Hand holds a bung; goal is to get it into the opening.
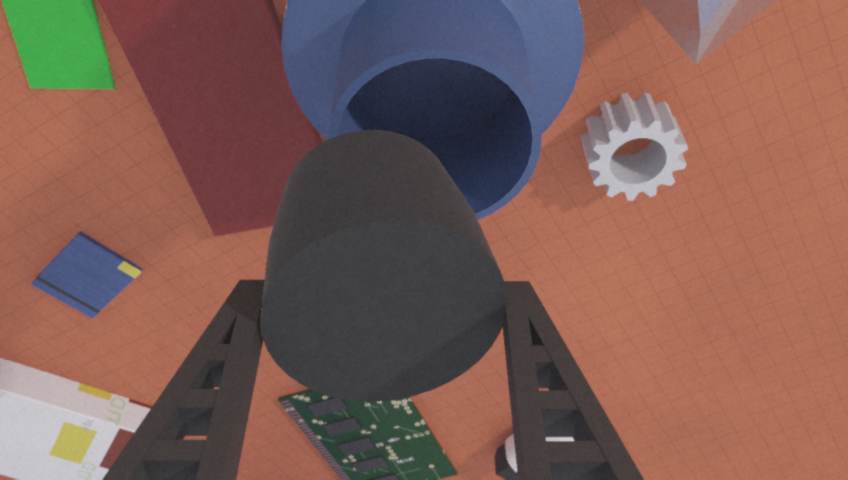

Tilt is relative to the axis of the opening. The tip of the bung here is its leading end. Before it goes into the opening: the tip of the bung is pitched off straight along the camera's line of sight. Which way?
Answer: Away from the lens

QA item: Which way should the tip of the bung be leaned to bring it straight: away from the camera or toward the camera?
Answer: The tip should be leaned 2° toward the camera.

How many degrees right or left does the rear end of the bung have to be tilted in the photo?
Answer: 8° left.

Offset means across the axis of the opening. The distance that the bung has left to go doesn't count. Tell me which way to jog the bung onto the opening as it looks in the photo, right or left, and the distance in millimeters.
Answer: Right, 11.4 millimeters

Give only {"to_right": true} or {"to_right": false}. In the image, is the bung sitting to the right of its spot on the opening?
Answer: {"to_right": false}

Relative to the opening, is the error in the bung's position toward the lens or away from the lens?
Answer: Away from the lens

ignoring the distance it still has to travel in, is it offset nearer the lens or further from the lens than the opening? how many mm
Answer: further from the lens, 4.0 mm
